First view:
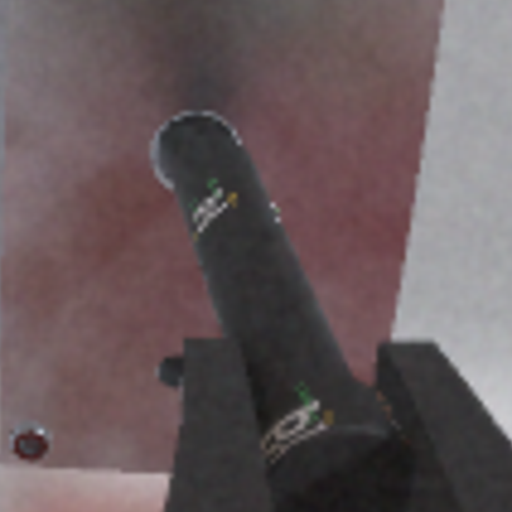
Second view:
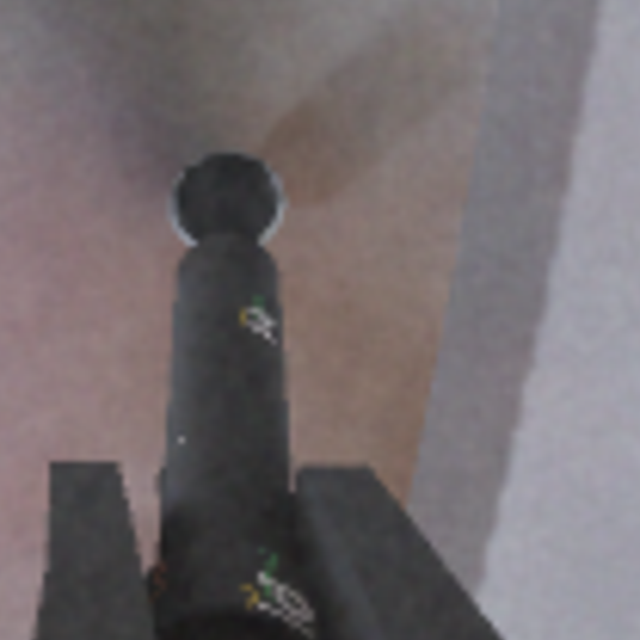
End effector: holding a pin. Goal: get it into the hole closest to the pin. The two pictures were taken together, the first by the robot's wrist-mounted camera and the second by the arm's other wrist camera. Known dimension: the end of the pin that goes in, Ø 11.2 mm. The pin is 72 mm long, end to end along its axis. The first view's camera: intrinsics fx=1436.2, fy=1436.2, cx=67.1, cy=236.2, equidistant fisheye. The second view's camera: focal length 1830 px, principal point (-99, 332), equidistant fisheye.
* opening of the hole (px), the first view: (196, 154)
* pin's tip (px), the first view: (211, 170)
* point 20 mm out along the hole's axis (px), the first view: (202, 214)
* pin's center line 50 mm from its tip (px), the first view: (290, 367)
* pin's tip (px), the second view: (227, 280)
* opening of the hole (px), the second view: (227, 204)
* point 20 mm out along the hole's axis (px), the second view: (250, 279)
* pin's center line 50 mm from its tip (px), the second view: (227, 529)
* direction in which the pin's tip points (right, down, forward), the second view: [0.16, -0.44, 0.89]
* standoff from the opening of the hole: 13.3 mm
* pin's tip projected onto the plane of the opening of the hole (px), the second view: (213, 231)
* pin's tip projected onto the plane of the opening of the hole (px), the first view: (206, 133)

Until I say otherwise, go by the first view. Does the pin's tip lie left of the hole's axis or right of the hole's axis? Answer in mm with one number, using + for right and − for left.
1.8

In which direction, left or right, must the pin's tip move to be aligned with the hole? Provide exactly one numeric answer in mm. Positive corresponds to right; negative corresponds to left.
-1.8

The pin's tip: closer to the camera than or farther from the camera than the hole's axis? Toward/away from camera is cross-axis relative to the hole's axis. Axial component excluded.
closer

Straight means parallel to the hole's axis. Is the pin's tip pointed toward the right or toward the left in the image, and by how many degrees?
Toward the left, 7°

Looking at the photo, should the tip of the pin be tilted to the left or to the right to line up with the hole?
To the right.
